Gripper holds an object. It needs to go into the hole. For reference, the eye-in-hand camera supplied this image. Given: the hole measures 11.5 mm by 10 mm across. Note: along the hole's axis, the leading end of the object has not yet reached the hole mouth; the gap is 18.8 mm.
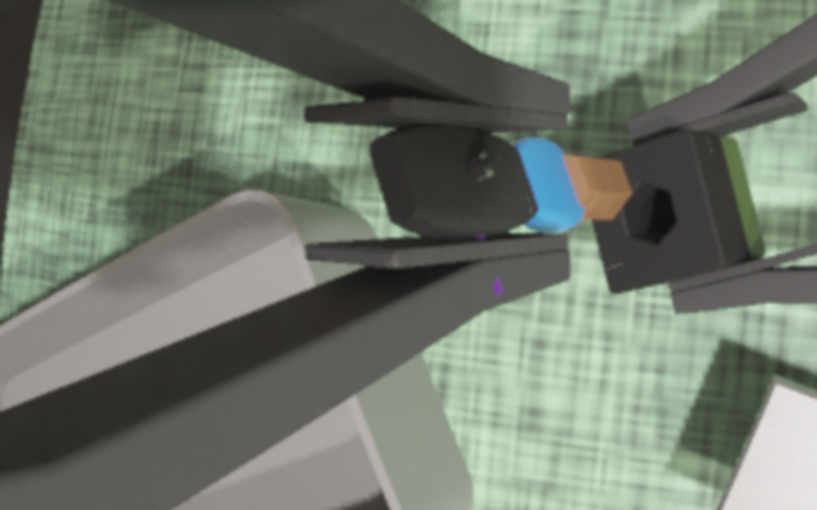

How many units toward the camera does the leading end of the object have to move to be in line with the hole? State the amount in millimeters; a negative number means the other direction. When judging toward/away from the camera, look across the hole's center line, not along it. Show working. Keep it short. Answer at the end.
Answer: Leading end at x=603, y=188, hole at x=647, y=213
Gap along the axis ≈ 18.8 mm
Pushed straight in, it lands at x=653, y=188
Its miss has a component of 6.4 px toward the camera
Scale that way ≈ 4.91 px/mm
Offset = 6.4 / 4.91 = 1.3 mm
Answer: -1.3
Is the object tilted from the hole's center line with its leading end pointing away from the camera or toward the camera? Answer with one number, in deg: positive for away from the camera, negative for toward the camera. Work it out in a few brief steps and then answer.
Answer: If it were straight, the object would be seen about 29° from end-on
It's seen about 25° from end-on
Its back end leans 29 - 25 = 4° toward the camera, so its leading end points away from the camera
Answer: +4
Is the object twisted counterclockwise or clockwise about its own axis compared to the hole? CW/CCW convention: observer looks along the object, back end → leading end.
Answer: counterclockwise
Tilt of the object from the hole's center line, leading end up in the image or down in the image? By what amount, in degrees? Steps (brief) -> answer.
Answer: Leading end at x=603, y=188
50 mm back along its center line: x=419, y=180
If it were straight, that would be at x=392, y=187
The difference has a component of 6.5 px up in the image
At about 8.7 px/mm, that's 6.5 / 8.7 = 0.7 mm
Its back end leans asin(0.7 / 50) = 1° that way, so its leading end points down in the image
Answer: down, 1°
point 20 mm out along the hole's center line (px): x=593, y=217
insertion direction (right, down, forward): [0.51, 0.01, 0.86]
